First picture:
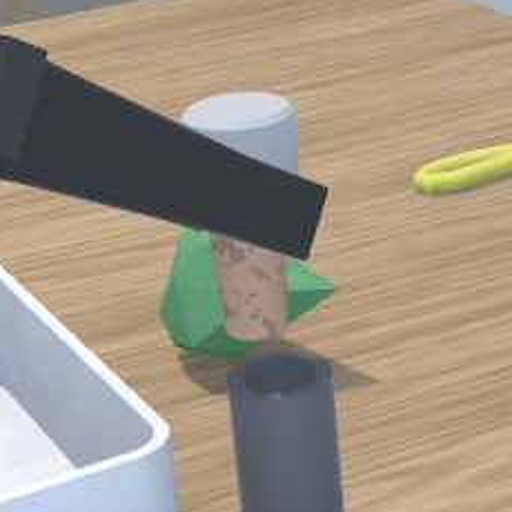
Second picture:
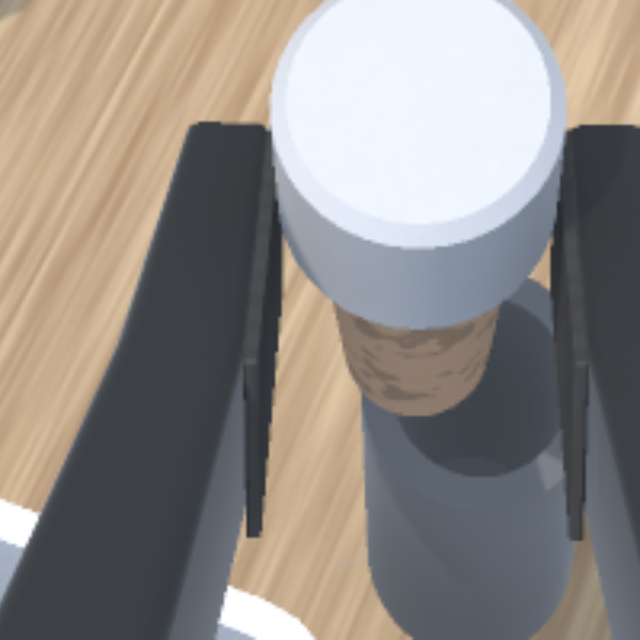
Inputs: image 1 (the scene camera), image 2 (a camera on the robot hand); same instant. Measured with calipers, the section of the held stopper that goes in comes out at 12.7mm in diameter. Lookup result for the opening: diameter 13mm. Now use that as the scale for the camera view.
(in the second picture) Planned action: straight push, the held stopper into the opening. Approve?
No. Shift the held stopper 4.7 mm right. Then push it straight in.
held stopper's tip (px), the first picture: x=256, y=326
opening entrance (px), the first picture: x=279, y=374
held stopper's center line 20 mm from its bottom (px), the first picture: x=246, y=213
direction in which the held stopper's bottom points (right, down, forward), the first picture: [0.08, 0.92, 0.39]
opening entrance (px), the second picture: x=480, y=384
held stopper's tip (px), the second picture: x=416, y=341
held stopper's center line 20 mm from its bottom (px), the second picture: x=417, y=222
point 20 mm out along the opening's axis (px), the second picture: x=487, y=279
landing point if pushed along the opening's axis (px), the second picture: x=416, y=378
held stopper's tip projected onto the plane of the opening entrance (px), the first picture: x=260, y=366
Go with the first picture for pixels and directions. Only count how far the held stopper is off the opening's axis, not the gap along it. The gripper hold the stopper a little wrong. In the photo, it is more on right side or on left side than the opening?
Left side
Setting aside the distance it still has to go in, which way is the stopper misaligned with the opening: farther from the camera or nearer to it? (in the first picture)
Farther
